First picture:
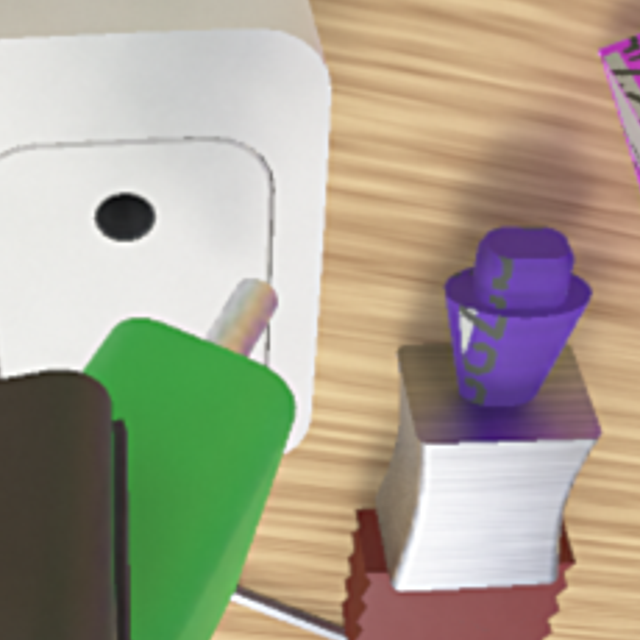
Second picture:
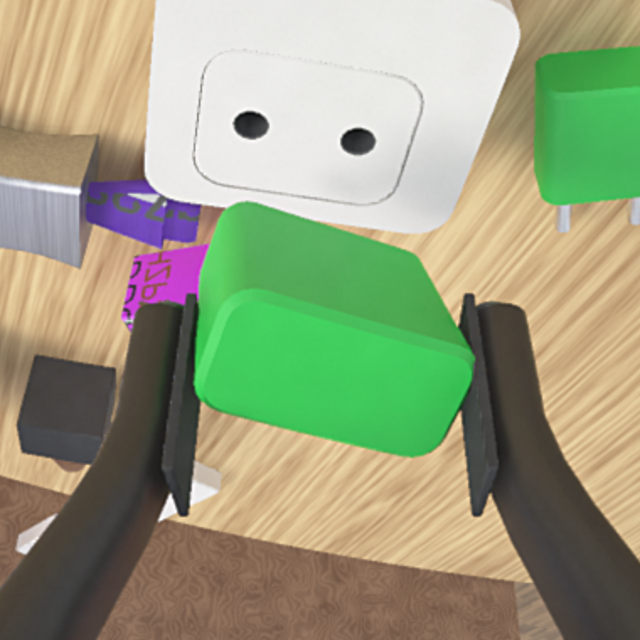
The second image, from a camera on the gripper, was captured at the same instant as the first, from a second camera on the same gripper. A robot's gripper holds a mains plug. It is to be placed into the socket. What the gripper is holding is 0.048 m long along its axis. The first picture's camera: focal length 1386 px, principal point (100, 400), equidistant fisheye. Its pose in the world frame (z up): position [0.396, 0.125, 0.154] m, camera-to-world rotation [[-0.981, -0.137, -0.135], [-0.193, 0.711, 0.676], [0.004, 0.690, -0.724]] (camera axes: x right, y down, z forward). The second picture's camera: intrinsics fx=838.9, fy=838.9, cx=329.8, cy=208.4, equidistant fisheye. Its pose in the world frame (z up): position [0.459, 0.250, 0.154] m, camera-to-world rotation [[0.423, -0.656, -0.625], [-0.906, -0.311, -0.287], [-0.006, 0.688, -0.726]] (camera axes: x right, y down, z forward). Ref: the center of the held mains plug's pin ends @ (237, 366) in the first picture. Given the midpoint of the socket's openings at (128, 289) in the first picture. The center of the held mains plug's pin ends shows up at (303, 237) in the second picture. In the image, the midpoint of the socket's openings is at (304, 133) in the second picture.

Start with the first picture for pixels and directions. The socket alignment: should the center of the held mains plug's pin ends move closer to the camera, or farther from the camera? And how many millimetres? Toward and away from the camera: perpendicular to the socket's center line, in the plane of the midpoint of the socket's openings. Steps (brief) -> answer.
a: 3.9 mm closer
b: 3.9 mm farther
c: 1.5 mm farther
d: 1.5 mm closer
The first picture: leading end at (237, 366), socket at (128, 289)
The second picture: leading end at (303, 237), socket at (304, 133)
Let g be the gap along the axis, d the offset away from the first picture's camera, and s the offset to the right in the first picture
s ≈ 10.5 mm
In the first picture it looks 7.8 mm out along the axis: 0.63 g + 0.78 d - 0.04 s = 7.8
In the second picture it looks 0.6 mm across the axis (right is positive): -1.0 d - 0.09 s = 0.6
Solving: g = 15.0 mm, d = -1.5 mm
Answer: c

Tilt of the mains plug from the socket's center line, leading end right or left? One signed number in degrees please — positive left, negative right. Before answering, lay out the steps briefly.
Leading end at (237, 366)
20 mm back along its center line: (158, 502)
If it were straight, that would be at (254, 521)
The difference has a component of 94.4 px left
At about 11.43 px/mm, that's 94.4 / 11.43 = 8.3 mm
Its back end leans asin(8.3 / 20) = 25° that way, so its leading end points right
Answer: -25

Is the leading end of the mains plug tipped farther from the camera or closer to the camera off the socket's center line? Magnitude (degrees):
farther, 4°

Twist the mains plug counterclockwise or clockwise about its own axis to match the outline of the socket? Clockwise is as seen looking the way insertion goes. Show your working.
Across its leading end, its midline runs from (217, 358) to (256, 375)
Matched to the socket, that would run from (217, 361) to (257, 372)
So it's rolled about 11° clockwise
Answer: counterclockwise

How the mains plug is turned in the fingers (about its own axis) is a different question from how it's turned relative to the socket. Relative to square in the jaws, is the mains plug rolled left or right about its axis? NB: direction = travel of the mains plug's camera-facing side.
right
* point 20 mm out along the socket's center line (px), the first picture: (132, 421)
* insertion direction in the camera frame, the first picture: [0.00, -0.69, 0.72]
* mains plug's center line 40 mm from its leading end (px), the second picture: (332, 353)
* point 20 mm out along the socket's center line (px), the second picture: (301, 212)
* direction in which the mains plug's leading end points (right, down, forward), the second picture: [-0.12, -0.34, 0.93]
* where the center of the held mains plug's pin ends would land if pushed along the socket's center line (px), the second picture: (305, 178)
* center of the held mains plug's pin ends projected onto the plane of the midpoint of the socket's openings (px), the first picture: (226, 271)

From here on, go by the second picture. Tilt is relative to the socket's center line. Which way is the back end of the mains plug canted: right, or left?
It's canted right.

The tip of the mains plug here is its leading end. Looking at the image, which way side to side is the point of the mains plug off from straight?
Left
